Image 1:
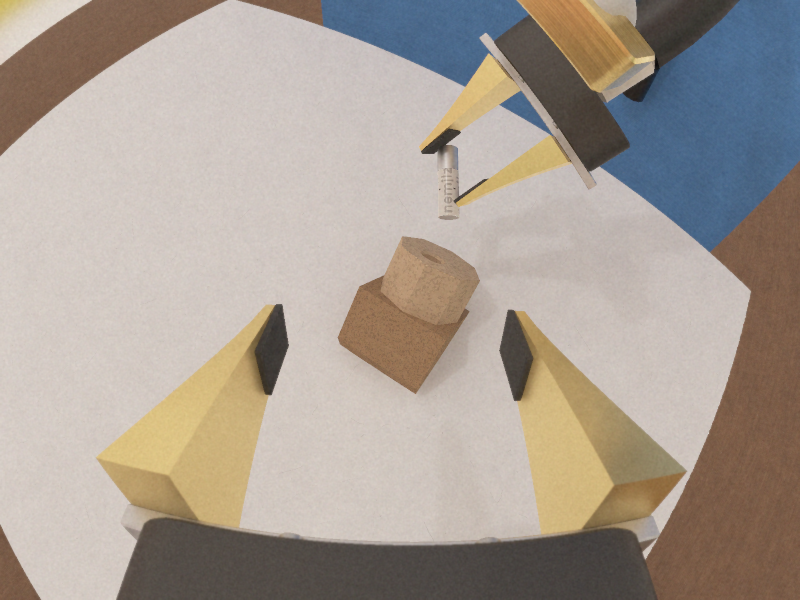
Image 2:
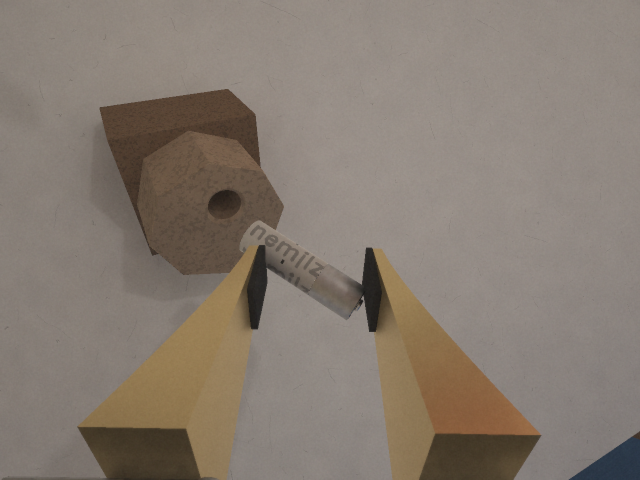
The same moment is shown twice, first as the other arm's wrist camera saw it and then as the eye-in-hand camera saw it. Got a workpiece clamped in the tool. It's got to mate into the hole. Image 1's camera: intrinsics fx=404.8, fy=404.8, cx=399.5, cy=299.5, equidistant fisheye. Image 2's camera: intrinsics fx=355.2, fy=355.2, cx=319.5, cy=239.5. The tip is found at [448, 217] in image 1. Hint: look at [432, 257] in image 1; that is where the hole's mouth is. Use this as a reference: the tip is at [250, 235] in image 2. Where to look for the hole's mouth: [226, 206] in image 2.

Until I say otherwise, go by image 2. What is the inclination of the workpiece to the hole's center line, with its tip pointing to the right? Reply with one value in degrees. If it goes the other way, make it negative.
-24

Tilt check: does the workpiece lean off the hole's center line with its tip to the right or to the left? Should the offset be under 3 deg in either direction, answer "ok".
Left

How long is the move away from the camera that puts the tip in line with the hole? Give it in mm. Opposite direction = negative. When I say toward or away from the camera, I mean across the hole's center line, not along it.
4.8

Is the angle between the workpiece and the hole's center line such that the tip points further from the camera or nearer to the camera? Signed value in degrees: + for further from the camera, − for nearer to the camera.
-27
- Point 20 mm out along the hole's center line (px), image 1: [444, 231]
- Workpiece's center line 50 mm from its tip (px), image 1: [447, 148]
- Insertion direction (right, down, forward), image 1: [-0.40, 0.83, 0.40]
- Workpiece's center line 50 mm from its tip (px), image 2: [357, 304]
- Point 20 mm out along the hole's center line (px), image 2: [240, 230]
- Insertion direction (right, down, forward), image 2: [-0.49, -0.57, 0.66]
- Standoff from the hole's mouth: 30.9 mm
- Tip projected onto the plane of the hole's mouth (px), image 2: [225, 197]
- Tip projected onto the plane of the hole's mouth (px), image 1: [429, 257]
